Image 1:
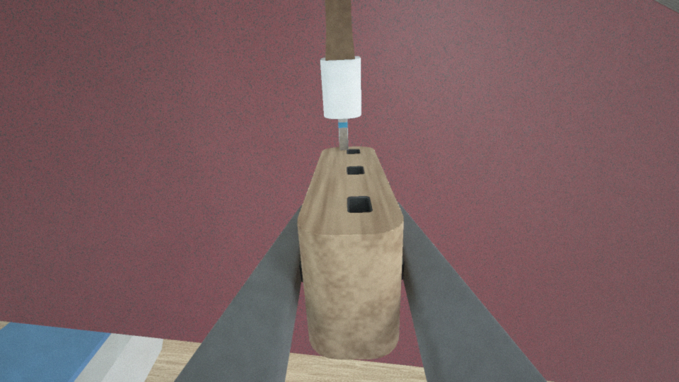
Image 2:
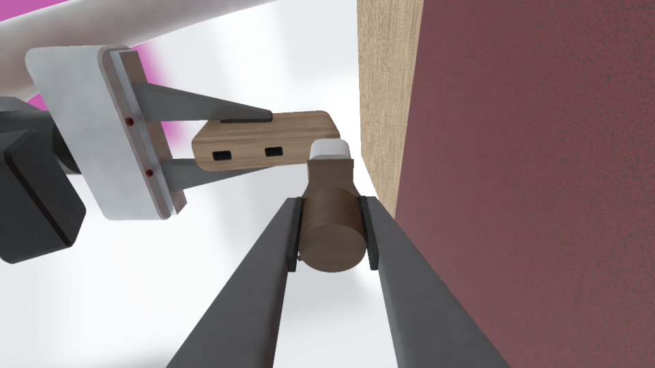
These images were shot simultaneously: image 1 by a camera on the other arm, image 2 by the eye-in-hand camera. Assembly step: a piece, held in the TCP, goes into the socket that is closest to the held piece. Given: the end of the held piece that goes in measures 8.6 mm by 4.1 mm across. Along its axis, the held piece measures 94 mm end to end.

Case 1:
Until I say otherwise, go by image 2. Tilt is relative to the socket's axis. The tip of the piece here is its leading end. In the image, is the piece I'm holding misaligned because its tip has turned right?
Yes

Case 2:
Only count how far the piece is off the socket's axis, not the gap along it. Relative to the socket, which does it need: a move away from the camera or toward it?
away

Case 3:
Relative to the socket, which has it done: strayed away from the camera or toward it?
toward

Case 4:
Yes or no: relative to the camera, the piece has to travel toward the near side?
No

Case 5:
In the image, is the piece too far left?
No
